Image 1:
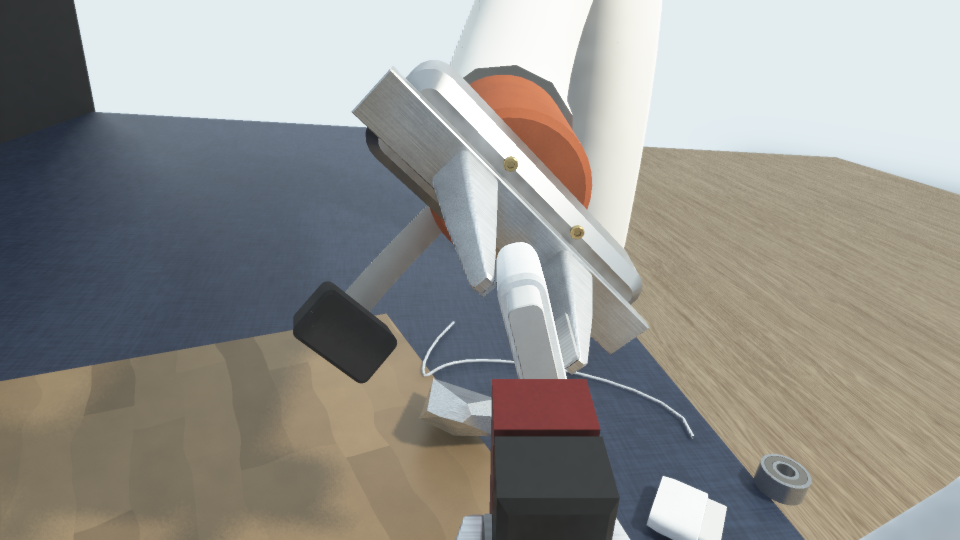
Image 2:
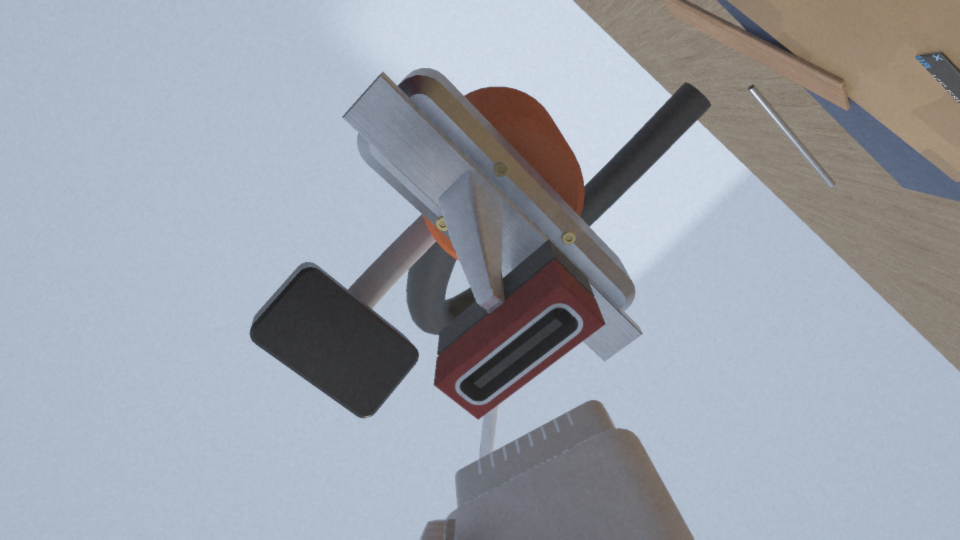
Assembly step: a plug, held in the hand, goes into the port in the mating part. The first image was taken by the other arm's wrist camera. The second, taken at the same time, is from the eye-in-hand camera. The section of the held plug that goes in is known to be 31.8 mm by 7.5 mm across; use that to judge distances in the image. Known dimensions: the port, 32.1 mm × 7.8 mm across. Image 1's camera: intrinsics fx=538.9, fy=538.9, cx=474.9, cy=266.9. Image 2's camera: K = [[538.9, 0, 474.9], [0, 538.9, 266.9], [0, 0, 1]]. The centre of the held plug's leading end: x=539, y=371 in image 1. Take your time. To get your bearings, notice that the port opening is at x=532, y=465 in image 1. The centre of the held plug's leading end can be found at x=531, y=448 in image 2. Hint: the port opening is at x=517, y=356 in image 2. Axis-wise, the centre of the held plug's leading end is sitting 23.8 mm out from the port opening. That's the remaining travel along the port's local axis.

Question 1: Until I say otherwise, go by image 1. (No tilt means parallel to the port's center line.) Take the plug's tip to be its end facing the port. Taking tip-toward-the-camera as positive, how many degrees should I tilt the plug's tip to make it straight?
-7 degrees

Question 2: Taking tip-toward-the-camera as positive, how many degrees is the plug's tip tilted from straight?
7 degrees

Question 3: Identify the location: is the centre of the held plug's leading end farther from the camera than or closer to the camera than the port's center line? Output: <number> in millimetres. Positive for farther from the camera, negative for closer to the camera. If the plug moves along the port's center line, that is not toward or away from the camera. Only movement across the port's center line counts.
-1.2

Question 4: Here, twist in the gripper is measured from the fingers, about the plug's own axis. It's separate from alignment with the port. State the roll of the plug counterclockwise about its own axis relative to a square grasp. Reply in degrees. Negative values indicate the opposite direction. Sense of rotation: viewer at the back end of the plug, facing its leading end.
+30

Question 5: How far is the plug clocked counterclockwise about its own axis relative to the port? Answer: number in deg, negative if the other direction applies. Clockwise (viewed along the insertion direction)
-14

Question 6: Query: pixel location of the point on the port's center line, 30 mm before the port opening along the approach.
x=520, y=360

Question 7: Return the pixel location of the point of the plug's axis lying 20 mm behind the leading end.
x=531, y=327

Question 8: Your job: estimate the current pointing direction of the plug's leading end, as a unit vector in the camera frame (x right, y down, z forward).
[-0.01, 0.36, -0.93]

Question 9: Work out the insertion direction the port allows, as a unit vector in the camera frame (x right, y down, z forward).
[0.00, 0.47, -0.89]

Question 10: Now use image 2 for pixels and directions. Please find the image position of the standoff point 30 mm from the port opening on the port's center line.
x=528, y=458

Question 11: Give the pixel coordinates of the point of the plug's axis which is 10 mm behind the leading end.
x=542, y=488

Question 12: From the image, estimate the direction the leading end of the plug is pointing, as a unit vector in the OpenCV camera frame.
[-0.09, -0.38, 0.92]

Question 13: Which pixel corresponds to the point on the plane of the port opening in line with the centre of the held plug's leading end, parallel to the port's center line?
x=522, y=370

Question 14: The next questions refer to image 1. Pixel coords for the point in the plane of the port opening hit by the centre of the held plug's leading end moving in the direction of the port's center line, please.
x=553, y=458
